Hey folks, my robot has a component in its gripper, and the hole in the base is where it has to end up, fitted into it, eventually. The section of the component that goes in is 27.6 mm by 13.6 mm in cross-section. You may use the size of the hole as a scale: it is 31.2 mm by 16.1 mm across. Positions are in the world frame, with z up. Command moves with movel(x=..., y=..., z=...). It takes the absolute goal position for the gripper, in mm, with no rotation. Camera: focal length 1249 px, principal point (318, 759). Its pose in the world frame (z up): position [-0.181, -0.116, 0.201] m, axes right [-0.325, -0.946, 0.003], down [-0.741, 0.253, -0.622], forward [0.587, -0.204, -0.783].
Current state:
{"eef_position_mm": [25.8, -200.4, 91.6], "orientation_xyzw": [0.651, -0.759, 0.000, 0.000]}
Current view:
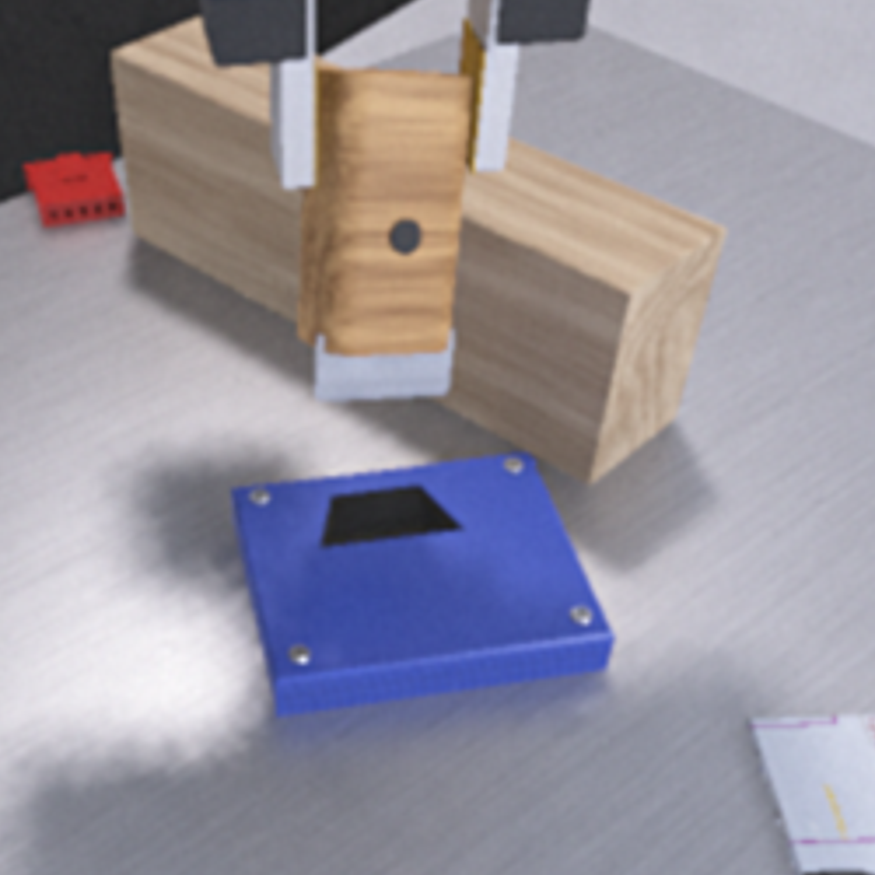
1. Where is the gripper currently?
[25.8, -200.4, 91.6]
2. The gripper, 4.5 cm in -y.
movel(x=25.8, y=-245.4, z=91.6)
